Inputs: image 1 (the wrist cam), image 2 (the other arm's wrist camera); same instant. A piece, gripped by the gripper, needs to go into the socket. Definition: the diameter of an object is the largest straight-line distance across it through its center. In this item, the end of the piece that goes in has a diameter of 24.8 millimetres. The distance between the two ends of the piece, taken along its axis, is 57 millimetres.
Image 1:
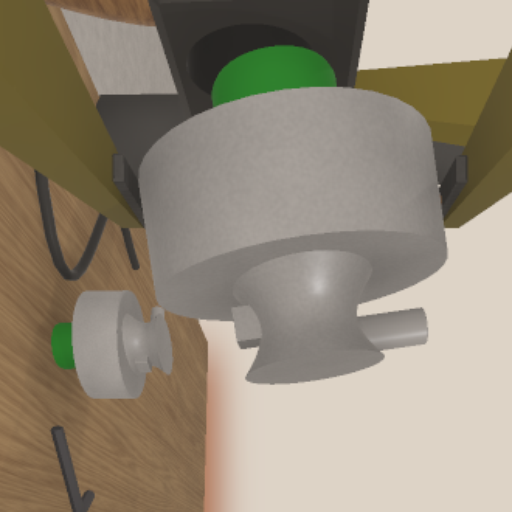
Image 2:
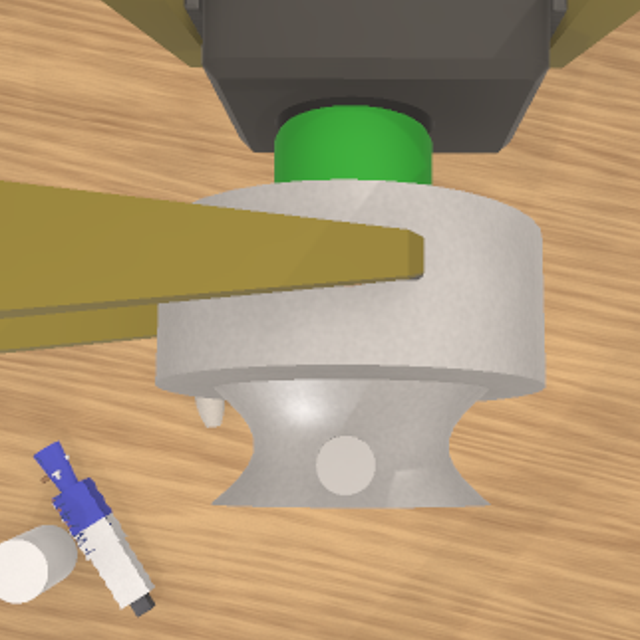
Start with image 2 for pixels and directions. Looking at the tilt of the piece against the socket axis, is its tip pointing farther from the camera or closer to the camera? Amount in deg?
5° farther
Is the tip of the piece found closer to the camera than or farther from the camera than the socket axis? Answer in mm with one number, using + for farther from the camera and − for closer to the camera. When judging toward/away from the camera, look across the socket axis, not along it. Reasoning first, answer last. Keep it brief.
Image 2: tip at (353, 139), socket at (354, 126)
Image 1: tip at (272, 84), socket at (252, 68)
Let g be the gap along the axis, d the offset away from image 2's camera, and s the offset to the right in image 2
s ≈ -0.2 mm
In image 2 it looks 2.0 mm out along the axis: 0.95 g + 0.32 d = 2.0
In image 1 it looks 3.9 mm across the axis (right is positive): -1.0 d + 0.01 s = 3.9
Solving: g = 3.4 mm, d = -3.9 mm
Answer: -3.9
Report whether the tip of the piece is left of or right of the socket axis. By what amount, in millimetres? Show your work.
Tip at (353, 139), socket at (354, 126)
Gap along the axis ≈ 3.5 mm
Pushed straight in, it lands at (353, 117)
Its miss has a component of 1.2 px left
Scale that way ≈ 6.22 px/mm
Offset = 1.2 / 6.22 = 0.2 mm
Answer: 0.2 mm left
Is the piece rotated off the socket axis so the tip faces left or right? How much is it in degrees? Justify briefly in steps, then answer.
Tip at (353, 139)
50 mm back along its center line: (351, 456)
If it were straight, that would be at (352, 455)
The difference has a component of 1.2 px left
At about 6.55 px/mm, that's 1.2 / 6.55 = 0.2 mm
Its rear end leans asin(0.2 / 50) = 0° that way
Answer: 0°
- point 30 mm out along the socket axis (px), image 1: (260, 219)
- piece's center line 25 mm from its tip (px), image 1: (291, 210)
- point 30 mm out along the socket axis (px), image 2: (354, 308)
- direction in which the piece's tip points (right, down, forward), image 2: [0.00, -0.99, 0.14]
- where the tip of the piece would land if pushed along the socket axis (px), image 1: (272, 67)
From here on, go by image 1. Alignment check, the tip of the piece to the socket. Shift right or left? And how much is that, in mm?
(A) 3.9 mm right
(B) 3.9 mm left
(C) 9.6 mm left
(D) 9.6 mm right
B
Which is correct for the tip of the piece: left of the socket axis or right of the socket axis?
right
